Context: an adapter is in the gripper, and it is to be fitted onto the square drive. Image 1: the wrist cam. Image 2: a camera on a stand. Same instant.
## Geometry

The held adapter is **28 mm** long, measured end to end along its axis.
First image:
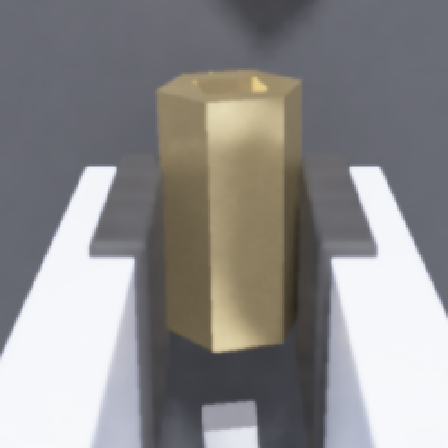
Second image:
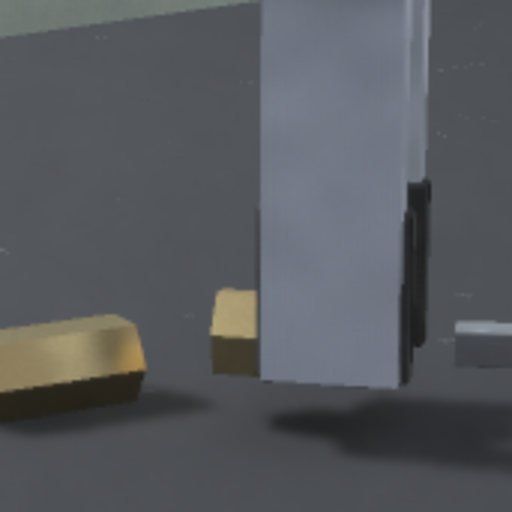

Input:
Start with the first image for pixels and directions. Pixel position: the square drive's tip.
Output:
(229, 416)
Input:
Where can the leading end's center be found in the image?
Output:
(234, 323)
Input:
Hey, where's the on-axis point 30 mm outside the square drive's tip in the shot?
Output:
(207, 175)
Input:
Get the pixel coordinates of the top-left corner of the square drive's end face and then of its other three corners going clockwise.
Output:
(202, 405), (254, 401), (257, 427), (202, 431)
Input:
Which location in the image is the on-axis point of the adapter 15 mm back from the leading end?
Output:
(232, 201)
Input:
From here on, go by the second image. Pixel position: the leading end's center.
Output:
(385, 342)
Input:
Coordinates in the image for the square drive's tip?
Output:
(455, 343)
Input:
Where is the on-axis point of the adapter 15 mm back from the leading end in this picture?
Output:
(296, 336)
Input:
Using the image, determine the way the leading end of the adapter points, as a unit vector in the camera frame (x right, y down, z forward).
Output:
[1.00, 0.07, 0.02]
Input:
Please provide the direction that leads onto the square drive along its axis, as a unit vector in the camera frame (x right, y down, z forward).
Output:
[1.00, 0.03, 0.07]
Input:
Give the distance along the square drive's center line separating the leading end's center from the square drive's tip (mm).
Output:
11.7
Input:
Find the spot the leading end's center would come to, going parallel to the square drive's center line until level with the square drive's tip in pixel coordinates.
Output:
(455, 345)
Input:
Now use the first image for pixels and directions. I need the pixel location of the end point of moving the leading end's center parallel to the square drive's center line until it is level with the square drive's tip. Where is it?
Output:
(242, 412)
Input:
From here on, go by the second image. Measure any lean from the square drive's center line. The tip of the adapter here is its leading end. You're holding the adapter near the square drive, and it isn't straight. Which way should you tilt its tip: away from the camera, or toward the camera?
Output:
away
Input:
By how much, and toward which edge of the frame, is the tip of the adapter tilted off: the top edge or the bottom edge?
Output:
2° toward the bottom edge
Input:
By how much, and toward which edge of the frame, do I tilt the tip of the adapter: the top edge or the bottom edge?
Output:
2° toward the top edge
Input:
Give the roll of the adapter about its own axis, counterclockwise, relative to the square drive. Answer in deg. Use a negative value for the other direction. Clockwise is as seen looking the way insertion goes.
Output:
11
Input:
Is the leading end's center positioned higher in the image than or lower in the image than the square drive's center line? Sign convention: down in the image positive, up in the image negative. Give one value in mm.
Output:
0.3
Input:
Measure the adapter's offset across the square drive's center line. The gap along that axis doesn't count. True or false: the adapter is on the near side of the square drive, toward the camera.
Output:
False
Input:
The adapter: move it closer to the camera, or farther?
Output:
Closer
